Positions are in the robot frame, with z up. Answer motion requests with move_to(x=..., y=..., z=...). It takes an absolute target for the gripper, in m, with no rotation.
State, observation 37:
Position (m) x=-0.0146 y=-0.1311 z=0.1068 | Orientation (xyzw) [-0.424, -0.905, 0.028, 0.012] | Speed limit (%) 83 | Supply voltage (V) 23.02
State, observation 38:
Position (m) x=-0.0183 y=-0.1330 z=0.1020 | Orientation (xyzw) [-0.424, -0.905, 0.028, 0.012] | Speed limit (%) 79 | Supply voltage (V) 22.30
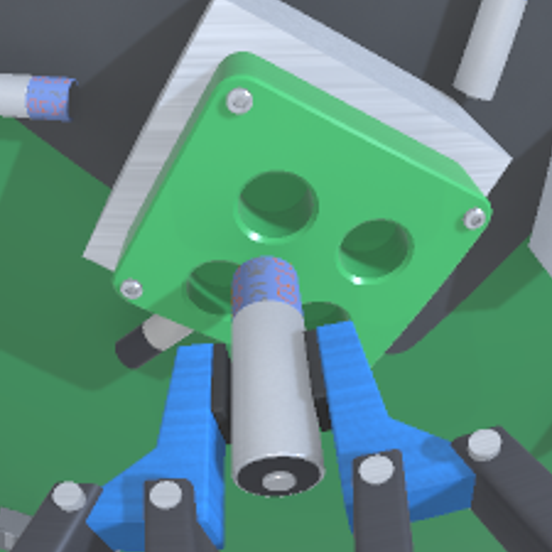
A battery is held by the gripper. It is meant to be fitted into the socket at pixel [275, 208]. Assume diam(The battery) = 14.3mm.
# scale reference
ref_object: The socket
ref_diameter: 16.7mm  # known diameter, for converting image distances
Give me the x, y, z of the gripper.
x=-0.0183 y=-0.1330 z=0.1020
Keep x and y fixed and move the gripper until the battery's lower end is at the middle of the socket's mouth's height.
move_to(x=-0.0183, y=-0.1330, z=0.0948)
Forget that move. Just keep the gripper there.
move_to(x=-0.0183, y=-0.1330, z=0.1020)
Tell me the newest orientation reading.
[-0.424, -0.905, 0.028, 0.012]
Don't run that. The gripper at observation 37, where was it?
x=-0.0146 y=-0.1311 z=0.1068
